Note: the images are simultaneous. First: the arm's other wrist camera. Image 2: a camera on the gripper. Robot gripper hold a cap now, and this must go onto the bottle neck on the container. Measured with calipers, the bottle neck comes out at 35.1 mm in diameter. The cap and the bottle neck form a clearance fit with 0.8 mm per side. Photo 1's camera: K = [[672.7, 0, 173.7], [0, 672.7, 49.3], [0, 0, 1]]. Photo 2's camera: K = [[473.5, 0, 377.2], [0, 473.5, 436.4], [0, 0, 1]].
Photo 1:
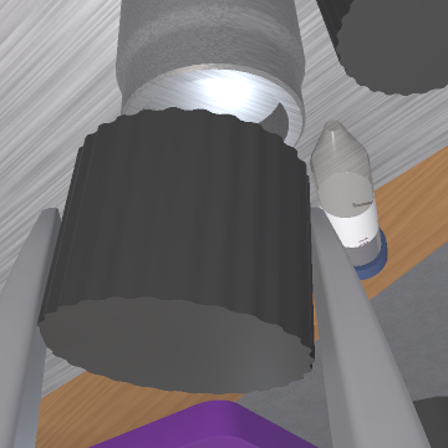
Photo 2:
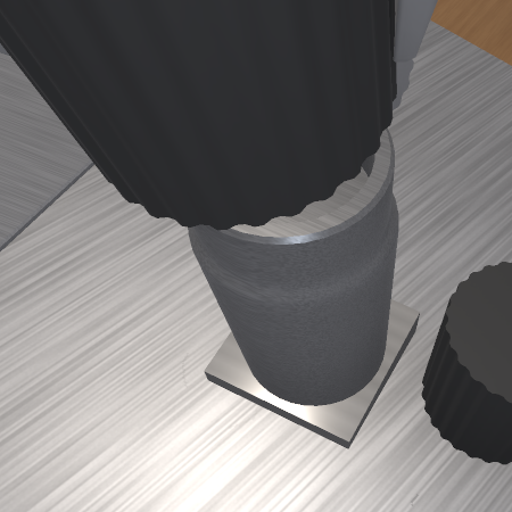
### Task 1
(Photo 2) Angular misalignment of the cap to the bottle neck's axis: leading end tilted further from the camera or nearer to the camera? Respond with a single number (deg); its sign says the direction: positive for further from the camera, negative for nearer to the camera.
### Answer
2
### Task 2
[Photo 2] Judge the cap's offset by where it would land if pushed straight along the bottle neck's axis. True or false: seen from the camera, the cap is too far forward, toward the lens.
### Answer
True
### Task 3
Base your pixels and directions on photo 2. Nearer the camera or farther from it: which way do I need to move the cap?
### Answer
Farther from it.
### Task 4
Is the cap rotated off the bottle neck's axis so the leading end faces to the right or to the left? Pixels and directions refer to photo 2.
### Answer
right
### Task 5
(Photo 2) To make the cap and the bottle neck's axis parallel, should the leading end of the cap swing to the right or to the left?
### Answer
left
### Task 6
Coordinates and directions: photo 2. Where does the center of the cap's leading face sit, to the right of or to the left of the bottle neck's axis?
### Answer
left
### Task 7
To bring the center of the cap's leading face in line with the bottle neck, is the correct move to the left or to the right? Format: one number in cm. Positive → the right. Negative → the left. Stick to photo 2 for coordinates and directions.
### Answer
0.44
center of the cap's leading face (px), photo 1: (191, 177)
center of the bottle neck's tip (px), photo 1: (212, 129)
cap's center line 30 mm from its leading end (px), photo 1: (173, 348)
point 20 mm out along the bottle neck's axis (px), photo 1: (216, 224)
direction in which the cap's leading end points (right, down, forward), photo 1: [0.11, -0.74, 0.66]
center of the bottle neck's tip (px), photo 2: (283, 149)
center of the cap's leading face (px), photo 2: (241, 98)
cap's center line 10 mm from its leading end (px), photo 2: (211, 15)
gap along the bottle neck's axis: 0.94 cm
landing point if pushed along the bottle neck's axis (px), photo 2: (255, 158)
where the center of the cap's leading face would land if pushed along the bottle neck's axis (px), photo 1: (190, 135)
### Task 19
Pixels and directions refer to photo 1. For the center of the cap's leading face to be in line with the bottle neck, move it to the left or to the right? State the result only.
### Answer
right
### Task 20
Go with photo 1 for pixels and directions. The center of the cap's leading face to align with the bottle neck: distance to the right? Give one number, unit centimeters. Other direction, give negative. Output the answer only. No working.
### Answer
0.42
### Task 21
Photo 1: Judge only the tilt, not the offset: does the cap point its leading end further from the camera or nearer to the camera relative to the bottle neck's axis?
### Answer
nearer
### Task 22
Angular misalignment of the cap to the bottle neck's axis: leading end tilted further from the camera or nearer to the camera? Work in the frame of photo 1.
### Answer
nearer
